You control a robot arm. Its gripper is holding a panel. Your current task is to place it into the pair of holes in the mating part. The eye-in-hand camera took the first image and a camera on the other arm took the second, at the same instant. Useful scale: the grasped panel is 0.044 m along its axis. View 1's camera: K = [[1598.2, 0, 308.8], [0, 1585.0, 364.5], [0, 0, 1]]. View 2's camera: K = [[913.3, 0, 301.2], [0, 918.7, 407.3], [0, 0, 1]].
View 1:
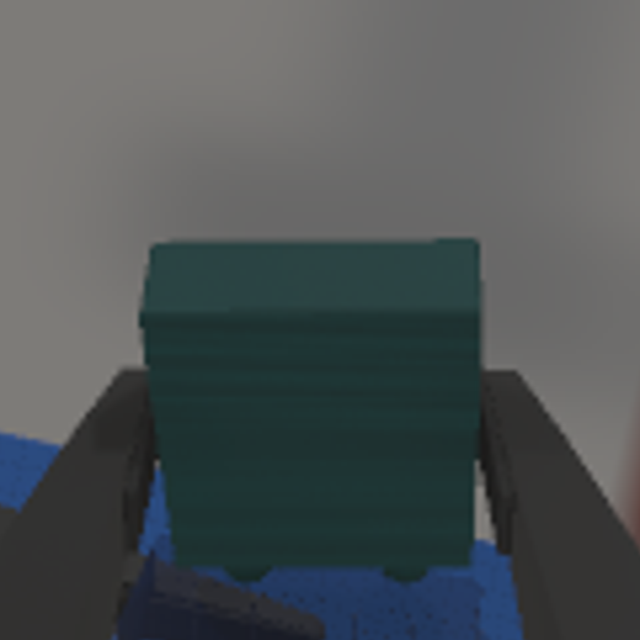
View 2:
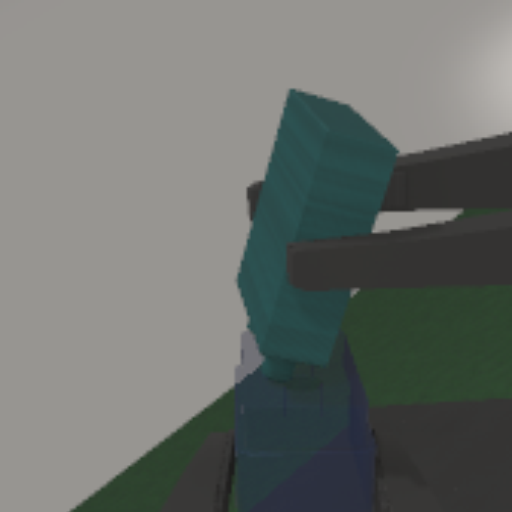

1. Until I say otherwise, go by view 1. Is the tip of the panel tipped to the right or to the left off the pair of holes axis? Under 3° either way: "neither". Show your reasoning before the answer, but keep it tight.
Tip at (326, 567)
30 mm back along its center line: (317, 378)
If it were straight, that would be at (347, 335)
The difference has a component of 26.1 px to the left
At about 9.53 px/mm, that's 26.1 / 9.53 = 2.7 mm
Its back end leans asin(2.7 / 30) = 5° that way, so its tip points to the right
Final answer: right
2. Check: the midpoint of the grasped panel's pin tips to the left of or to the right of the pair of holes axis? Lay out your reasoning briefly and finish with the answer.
Tip at (326, 567), pair of holes at (305, 604)
Gap along the axis ≈ 1.6 mm
Pushed straight in, it lands at (325, 579)
Its miss has a component of 18.0 px to the right
Scale that way ≈ 8.74 px/mm
Offset = 18.0 / 8.74 = 2.1 mm
Final answer: right
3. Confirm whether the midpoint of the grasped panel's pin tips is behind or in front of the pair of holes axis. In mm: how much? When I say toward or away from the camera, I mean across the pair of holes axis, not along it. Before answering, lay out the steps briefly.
View 1: tip at (326, 567), pair of holes at (305, 604)
View 2: tip at (267, 353), pair of holes at (298, 364)
Let g be the gap along the axis, d the offset away from view 1's camera, and s the offset to the right in view 1
s ≈ 2.1 mm
In view 1 it looks 4.5 mm out along the axis: 0.82 g + 0.58 d = 4.5
In view 2 it looks -5.7 mm across the axis (right is positive): -0.98 d - 0.17 s = -5.7
Solving: g = 1.6 mm, d = 5.5 mm
Final answer: behind, 5.5 mm
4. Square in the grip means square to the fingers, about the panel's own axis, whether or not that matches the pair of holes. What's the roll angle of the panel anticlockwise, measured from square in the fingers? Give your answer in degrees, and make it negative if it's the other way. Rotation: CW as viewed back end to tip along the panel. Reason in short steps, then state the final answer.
Across its tip, its midline runs from (224, 567) to (429, 567)
Square in the fingers, that would run from (223, 569) to (429, 566)
So it's rolled about 1° clockwise
Final answer: -1
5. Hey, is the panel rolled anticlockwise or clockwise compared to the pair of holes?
anticlockwise
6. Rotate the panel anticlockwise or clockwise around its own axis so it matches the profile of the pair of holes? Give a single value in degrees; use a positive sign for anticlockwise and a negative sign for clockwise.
-7
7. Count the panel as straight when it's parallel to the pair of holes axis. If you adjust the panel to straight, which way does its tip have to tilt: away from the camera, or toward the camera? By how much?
Toward the camera, 16 degrees
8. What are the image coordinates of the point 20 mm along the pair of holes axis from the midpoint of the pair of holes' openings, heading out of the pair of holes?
(317, 452)
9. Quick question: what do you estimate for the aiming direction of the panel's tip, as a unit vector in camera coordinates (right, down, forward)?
[0.04, 0.74, 0.67]
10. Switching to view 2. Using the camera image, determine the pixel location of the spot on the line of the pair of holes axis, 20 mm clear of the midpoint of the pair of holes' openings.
(298, 257)
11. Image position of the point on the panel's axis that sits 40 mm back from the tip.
(333, 139)
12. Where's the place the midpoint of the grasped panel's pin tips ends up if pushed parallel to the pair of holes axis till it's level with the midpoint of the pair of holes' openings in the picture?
(267, 362)
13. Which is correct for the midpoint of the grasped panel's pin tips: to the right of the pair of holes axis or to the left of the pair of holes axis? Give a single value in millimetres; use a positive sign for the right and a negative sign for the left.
-5.7
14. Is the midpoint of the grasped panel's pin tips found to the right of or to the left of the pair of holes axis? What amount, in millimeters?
left, 5.7 mm
